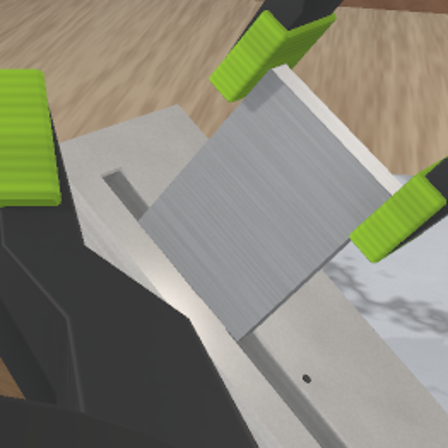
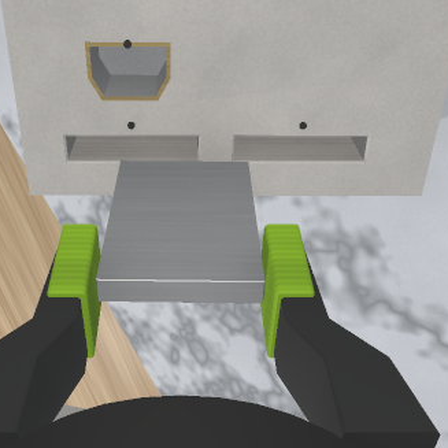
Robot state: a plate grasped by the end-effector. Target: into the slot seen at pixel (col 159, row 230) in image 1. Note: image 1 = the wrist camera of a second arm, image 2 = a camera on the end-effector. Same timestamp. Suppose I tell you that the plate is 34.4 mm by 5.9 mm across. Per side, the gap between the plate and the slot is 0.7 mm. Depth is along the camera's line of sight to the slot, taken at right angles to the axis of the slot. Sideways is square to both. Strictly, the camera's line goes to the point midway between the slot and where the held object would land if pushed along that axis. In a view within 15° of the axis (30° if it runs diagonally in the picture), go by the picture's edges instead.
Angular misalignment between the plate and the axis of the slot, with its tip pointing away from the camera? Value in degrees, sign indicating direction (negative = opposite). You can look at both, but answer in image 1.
1
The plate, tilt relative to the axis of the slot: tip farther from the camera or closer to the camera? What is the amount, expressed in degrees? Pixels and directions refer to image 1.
Farther, 1 deg
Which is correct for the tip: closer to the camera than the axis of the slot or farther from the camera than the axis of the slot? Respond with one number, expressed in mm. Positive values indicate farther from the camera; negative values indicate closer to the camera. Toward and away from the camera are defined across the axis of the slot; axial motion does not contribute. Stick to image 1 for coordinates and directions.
-7.7
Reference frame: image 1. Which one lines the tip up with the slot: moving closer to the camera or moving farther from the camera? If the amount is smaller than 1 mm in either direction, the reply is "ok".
Farther
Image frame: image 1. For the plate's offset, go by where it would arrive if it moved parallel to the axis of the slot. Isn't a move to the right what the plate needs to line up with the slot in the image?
No
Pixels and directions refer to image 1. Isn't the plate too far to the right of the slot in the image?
Yes
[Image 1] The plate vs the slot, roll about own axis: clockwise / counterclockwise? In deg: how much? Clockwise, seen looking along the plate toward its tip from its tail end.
0 deg
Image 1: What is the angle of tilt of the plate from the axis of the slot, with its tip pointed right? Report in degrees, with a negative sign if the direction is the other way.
1
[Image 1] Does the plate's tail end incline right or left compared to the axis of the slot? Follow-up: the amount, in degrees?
Left, 1 deg
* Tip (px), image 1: [193, 276]
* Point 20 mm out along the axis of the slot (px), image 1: [208, 178]
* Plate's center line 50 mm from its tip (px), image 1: [330, 135]
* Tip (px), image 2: [184, 170]
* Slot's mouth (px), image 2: [132, 149]
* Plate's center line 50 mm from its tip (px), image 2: [180, 285]
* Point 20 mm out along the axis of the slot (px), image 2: [127, 184]
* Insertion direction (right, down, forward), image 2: [0.00, -0.56, 0.83]
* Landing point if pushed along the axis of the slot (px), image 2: [184, 165]
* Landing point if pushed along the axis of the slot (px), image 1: [185, 283]
